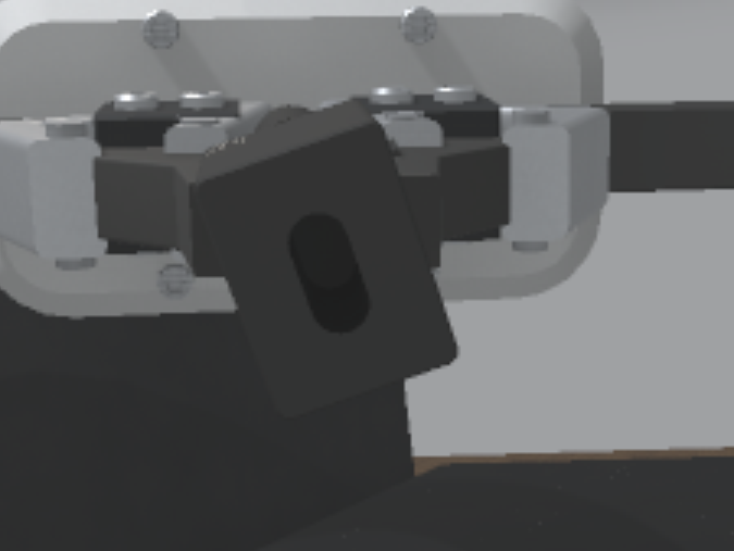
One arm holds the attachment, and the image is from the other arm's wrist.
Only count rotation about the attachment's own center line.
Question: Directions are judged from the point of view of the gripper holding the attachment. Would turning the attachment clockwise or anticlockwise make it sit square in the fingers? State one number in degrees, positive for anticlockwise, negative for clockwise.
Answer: +18
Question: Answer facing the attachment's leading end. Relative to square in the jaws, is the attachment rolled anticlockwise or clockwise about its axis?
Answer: Anticlockwise
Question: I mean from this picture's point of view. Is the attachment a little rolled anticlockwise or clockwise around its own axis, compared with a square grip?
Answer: Anticlockwise
